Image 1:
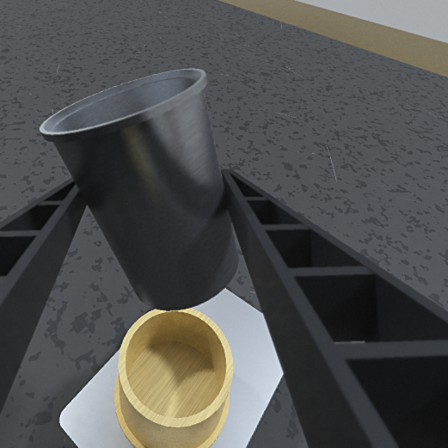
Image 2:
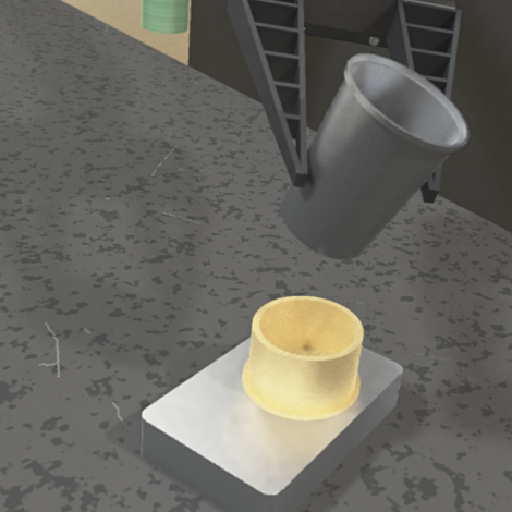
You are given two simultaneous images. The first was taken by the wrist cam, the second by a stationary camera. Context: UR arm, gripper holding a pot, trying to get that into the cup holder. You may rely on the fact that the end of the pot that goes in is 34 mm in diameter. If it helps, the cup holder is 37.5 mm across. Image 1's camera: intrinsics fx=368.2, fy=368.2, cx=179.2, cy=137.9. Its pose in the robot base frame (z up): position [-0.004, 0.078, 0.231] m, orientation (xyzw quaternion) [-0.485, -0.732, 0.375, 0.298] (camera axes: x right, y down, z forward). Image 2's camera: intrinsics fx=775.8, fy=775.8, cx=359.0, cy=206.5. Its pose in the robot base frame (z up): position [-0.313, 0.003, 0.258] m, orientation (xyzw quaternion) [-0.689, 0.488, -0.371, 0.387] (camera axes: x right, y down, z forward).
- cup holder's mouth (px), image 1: [176, 358]
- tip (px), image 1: [185, 266]
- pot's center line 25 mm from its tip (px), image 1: [160, 199]
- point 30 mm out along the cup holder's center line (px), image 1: [182, 311]
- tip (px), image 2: [323, 223]
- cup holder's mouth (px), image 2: [308, 326]
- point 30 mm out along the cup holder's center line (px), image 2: [317, 258]
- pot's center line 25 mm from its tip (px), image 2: [359, 172]
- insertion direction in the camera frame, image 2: [-0.13, 0.90, 0.43]
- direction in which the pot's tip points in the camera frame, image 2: [-0.50, 0.70, 0.52]
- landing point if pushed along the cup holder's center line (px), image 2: [309, 333]
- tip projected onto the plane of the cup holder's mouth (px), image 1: [175, 345]

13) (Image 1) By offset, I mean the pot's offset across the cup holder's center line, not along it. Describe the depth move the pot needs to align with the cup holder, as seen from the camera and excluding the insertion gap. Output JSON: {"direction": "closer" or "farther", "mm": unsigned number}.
{"direction": "closer", "mm": 4.5}

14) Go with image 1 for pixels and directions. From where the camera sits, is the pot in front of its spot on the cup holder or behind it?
behind

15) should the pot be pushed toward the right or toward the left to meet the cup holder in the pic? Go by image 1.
toward the right

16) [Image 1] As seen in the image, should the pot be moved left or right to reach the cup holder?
Right

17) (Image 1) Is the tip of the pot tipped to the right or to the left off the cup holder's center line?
right

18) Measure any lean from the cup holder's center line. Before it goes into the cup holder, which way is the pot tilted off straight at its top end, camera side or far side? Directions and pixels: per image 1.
Far side

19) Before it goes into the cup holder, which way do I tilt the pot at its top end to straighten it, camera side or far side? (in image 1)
Camera side
